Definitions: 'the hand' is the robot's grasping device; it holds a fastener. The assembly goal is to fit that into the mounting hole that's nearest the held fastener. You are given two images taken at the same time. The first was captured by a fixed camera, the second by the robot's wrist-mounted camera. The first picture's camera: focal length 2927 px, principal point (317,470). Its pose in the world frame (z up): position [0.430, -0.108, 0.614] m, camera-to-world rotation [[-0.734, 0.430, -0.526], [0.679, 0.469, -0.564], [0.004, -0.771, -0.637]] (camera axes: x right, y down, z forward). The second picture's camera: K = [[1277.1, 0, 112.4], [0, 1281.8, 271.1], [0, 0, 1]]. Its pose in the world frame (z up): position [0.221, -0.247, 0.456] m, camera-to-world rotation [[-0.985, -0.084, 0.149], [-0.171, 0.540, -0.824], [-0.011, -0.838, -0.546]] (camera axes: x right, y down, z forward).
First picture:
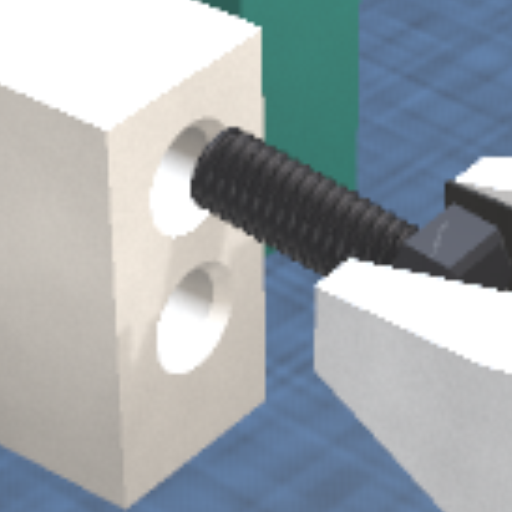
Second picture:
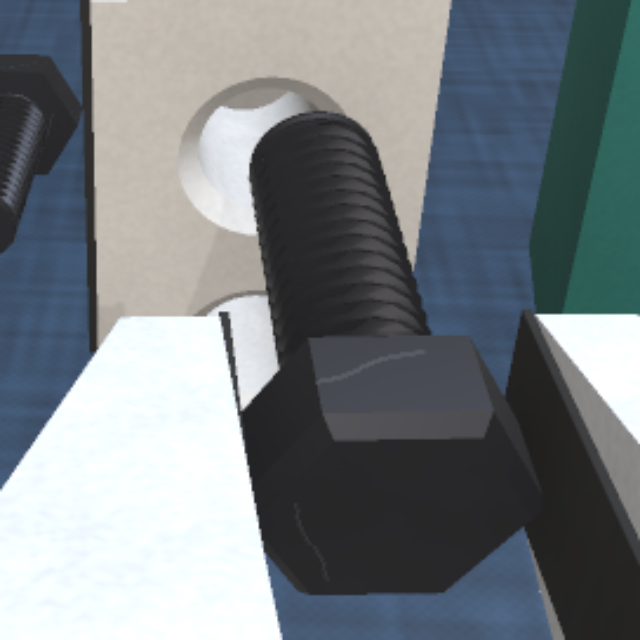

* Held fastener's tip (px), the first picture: (216,165)
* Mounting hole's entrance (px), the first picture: (191,177)
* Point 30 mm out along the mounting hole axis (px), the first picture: (375,259)
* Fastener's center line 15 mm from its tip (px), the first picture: (306,216)
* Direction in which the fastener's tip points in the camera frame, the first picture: [-0.79, -0.48, 0.37]
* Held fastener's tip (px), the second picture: (312,162)
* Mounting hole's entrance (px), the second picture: (266,159)
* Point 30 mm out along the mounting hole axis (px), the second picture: (306,355)
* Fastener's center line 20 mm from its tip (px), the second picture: (345,309)
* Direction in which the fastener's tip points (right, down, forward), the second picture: [-0.01, -0.65, 0.76]
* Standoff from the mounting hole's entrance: 1 mm
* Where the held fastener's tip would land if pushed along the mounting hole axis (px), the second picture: (311,157)
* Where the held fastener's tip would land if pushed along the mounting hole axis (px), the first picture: (211,163)

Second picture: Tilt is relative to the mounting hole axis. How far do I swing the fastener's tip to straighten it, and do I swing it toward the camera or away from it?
7°, away from the camera

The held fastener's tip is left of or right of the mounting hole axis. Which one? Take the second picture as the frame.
Right

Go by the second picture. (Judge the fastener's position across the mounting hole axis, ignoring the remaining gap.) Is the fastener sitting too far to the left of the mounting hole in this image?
No
